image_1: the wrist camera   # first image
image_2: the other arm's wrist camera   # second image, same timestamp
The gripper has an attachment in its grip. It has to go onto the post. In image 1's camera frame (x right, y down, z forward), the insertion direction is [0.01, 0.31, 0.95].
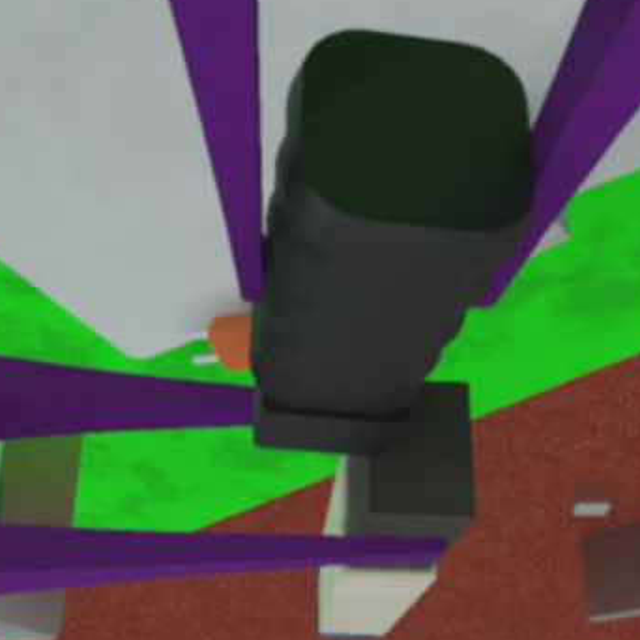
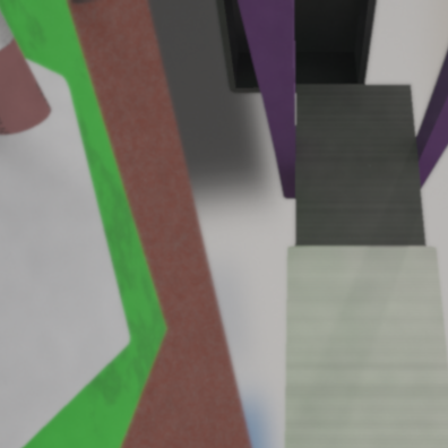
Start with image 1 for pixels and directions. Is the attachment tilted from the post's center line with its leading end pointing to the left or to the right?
left
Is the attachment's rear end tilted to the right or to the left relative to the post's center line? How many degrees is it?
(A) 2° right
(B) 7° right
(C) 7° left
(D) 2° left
B
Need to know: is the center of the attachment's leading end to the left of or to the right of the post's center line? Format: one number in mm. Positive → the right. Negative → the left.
-19.4
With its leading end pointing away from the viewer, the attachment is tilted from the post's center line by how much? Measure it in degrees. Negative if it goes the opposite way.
-2
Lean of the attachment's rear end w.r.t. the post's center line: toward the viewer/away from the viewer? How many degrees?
2° away
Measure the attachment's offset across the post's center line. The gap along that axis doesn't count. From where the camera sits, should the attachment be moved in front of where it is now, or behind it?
in front
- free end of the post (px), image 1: (420, 445)
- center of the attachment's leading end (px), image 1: (320, 373)
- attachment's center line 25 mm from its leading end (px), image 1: (353, 289)
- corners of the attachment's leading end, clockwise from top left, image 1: (258, 292), (383, 305), (385, 458), (251, 448)
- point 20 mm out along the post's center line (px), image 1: (445, 392)
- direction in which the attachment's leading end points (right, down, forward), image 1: [-0.12, 0.32, 0.94]
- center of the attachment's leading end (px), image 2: (296, 43)
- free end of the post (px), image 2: (349, 115)
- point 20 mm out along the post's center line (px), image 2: (346, 48)
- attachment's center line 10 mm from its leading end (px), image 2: (296, 12)
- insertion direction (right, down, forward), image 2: [0.00, 0.95, -0.32]
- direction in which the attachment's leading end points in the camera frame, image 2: [0.00, 0.90, -0.44]
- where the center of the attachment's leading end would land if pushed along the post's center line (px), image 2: (296, 49)
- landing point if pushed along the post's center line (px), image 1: (319, 377)
